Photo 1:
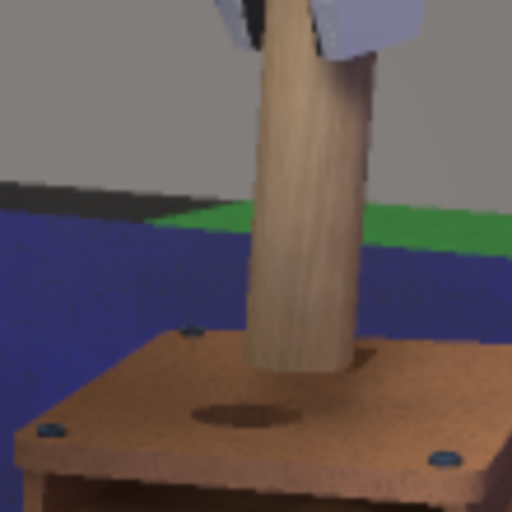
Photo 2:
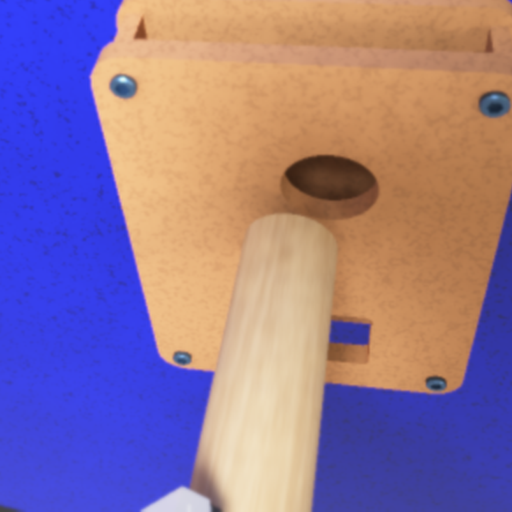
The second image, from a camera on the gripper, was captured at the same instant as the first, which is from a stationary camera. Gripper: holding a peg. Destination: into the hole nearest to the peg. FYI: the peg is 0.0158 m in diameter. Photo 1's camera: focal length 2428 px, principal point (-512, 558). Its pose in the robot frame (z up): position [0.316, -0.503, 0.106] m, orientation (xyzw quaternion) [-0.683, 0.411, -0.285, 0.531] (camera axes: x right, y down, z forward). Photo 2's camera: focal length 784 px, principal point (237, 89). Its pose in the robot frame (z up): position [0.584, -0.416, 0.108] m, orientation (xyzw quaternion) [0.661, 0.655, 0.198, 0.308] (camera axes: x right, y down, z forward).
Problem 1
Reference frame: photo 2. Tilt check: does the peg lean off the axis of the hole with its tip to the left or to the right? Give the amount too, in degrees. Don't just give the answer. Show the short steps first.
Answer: Tip at (290, 245)
30 mm back along its center line: (263, 414)
If it were straight, that would be at (270, 419)
The difference has a component of 7.4 px to the left
At about 7.18 px/mm, that's 7.4 / 7.18 = 1.0 mm
Its back end leans asin(1.0 / 30) = 2° that way, so its tip points to the right
Answer: 2° right

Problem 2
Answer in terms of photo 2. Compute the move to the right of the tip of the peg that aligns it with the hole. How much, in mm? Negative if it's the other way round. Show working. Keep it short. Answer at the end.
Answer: Tip at (290, 245), hole at (329, 188)
Gap along the axis ≈ 7.7 mm
Pushed straight in, it lands at (294, 209)
Its miss has a component of 32.4 px to the left
Scale that way ≈ 5.84 px/mm
Offset = 32.4 / 5.84 = 5.5 mm
Answer: 5.5

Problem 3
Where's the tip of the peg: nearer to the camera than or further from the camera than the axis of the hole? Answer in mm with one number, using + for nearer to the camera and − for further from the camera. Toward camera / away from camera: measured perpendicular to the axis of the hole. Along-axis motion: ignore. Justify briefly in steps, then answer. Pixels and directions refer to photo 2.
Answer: Photo 2: tip at (290, 245), hole at (329, 188)
Photo 1: tip at (297, 360), hole at (246, 415)
Let g be the gap along the axis, d the offset away from photo 2's camera, and s the offset to the right in photo 2
s ≈ -5.5 mm
In photo 2 it looks 10.0 mm out along the axis: 0.76 g + 0.65 d + 0.02 s = 10.0
In photo 1 it looks 8.5 mm out along the axis: 0.98 g + 0.21 d + 0.06 s = 8.5
Solving: g = 7.6 mm, d = 6.7 mm
Answer: -6.7

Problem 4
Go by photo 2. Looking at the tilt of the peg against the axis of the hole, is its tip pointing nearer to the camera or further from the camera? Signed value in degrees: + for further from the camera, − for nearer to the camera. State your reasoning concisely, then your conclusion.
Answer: If it were straight, the peg would be seen about 53° from end-on
It's seen about 51° from end-on
Its back end leans 53 - 51 = 2° nearer to the camera, so its tip points further from the camera
Answer: 2
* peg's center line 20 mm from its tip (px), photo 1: (306, 230)
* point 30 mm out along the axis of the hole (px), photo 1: (254, 219)
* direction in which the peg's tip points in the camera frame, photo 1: [0.04, 0.95, 0.32]
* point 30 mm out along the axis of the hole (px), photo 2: (317, 350)
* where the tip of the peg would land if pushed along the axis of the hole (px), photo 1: (295, 409)
